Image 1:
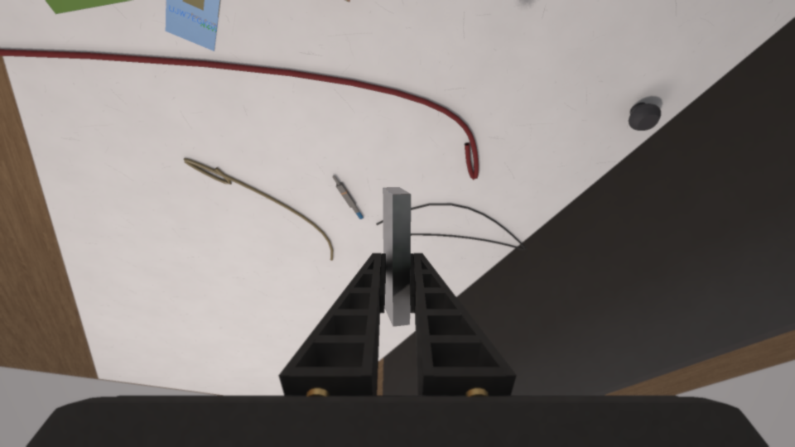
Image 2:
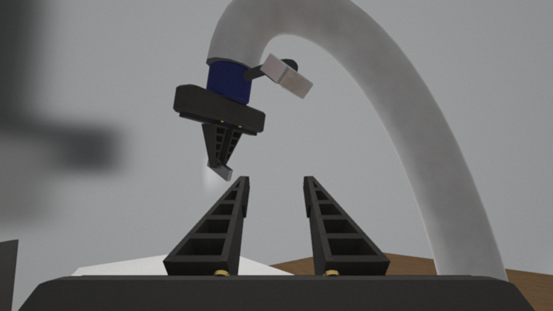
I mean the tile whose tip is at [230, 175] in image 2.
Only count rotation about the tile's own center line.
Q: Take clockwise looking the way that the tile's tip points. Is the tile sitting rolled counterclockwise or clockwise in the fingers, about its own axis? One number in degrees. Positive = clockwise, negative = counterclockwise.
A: 13
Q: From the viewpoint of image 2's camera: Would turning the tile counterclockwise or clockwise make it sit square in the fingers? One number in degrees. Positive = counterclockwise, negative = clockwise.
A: -13
